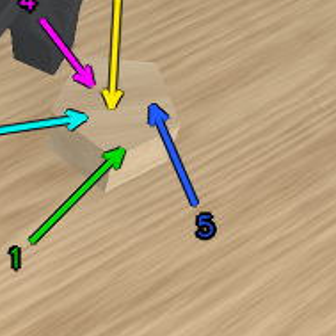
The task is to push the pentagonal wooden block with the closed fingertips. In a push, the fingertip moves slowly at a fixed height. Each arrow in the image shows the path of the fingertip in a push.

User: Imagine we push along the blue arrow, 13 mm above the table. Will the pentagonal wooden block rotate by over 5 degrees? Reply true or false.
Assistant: true
